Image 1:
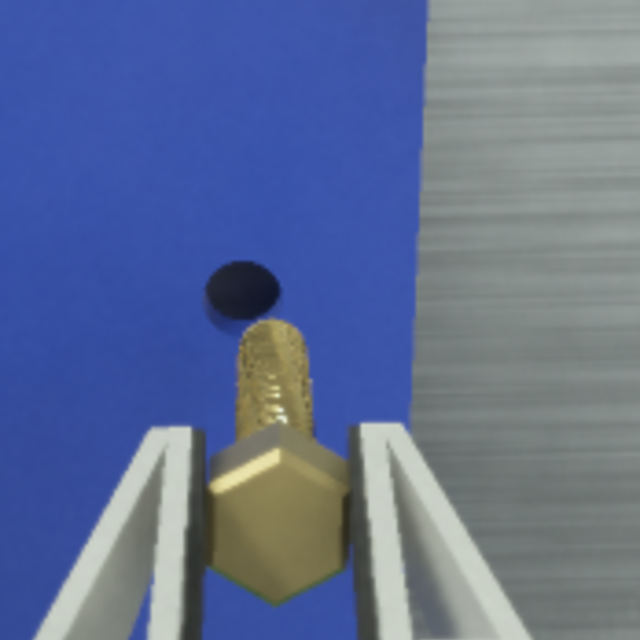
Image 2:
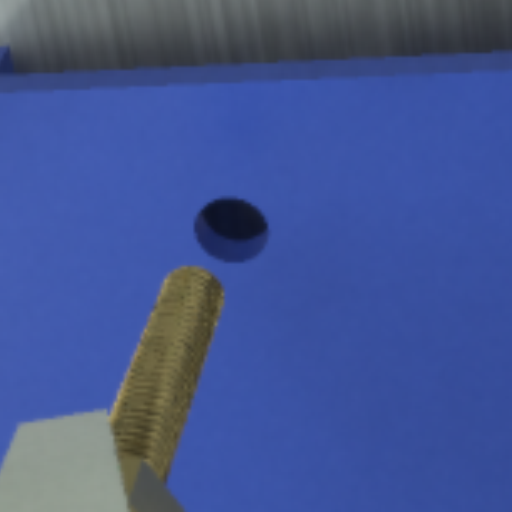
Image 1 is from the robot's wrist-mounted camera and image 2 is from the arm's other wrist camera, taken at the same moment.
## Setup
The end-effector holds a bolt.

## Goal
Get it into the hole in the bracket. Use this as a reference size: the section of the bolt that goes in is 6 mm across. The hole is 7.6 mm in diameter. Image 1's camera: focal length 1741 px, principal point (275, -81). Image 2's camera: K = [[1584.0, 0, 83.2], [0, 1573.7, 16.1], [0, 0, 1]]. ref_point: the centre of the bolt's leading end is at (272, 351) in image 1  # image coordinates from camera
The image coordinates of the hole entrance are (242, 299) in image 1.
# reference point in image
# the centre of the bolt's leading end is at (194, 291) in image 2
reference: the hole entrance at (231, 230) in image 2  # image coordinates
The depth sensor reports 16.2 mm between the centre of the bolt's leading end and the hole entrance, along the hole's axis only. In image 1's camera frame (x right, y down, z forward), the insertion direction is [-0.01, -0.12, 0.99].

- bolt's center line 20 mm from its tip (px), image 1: (275, 438)
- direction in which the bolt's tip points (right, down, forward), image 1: [-0.01, -0.08, 1.00]
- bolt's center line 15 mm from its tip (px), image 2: (159, 386)
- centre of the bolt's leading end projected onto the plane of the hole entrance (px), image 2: (217, 207)
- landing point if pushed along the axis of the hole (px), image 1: (271, 288)

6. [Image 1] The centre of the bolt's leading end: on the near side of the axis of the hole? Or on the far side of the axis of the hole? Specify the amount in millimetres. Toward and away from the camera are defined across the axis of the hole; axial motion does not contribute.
1.1 mm to the near side

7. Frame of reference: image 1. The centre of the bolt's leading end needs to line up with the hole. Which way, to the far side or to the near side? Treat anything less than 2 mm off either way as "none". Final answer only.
none

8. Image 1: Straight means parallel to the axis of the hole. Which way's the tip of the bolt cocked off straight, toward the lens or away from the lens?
Away
